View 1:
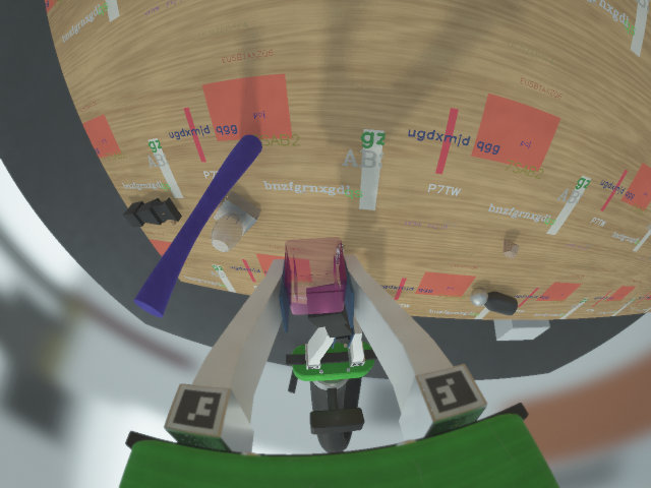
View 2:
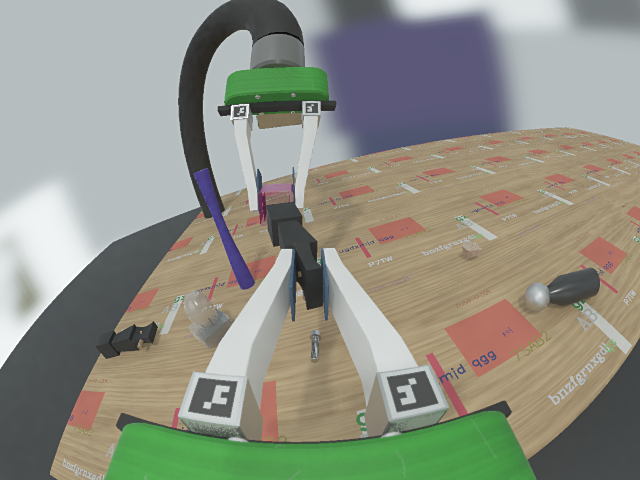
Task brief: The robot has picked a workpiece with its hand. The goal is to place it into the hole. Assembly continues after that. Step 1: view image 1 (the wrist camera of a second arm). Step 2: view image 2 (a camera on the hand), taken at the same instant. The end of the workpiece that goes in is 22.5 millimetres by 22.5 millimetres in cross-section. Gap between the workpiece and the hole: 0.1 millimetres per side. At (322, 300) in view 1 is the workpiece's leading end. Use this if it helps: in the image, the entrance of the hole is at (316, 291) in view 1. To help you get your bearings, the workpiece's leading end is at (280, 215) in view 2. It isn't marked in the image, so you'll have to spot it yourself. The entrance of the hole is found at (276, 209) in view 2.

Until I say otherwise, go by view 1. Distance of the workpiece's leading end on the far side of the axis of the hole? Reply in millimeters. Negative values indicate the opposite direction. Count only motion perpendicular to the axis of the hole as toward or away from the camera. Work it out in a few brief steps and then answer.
View 1: tip at (322, 300), hole at (316, 291)
View 2: tip at (280, 215), hole at (276, 209)
Let g be the gap along the axis, d the offset away from view 1's camera, and s the offset to the right in view 1
s ≈ 3.8 mm
In view 1 it looks 6.4 mm out along the axis: 0.49 g - 0.87 d + 0.02 s = 6.4
In view 2 it looks 4.4 mm out along the axis: 0.33 g + 0.92 d - 0.22 s = 4.4
Solving: g = 14.1 mm, d = 0.6 mm
Answer: 0.6

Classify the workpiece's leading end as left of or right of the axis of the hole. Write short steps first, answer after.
Tip at (322, 300), hole at (316, 291)
Gap along the axis ≈ 14.1 mm
Pushed straight in, it lands at (322, 289)
Its miss has a component of 6.2 px right
Scale that way ≈ 1.64 px/mm
Offset = 6.2 / 1.64 = 3.8 mm
Answer: Right

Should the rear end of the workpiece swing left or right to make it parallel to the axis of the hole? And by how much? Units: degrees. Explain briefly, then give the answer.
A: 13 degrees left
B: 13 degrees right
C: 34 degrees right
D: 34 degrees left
Tip at (322, 300)
50 mm back along its center line: (336, 319)
If it were straight, that would be at (323, 327)
The difference has a component of 13.7 px right
At about 1.21 px/mm, that's 13.7 / 1.21 = 11.3 mm
Its rear end leans asin(11.3 / 50) = 13° that way, so its tip points left
Answer: A

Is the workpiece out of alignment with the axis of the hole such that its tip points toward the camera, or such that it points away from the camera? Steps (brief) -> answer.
Tip at (322, 300)
50 mm back along its center line: (336, 319)
If it were straight, that would be at (323, 327)
The difference has a component of 7.2 px away from the camera
At about 1.1 px/mm, that's 7.2 / 1.1 = 6.5 mm
Its rear end leans asin(6.5 / 50) = 7° that way, so its tip points toward the camera
Answer: Toward
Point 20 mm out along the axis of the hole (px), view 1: (317, 305)
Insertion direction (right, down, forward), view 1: [0.00, -0.64, -0.77]
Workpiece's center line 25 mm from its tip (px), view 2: (287, 230)
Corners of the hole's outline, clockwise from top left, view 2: (262, 197), (288, 196), (289, 220), (264, 222)
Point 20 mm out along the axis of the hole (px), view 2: (275, 217)
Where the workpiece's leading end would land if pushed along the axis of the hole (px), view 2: (280, 209)
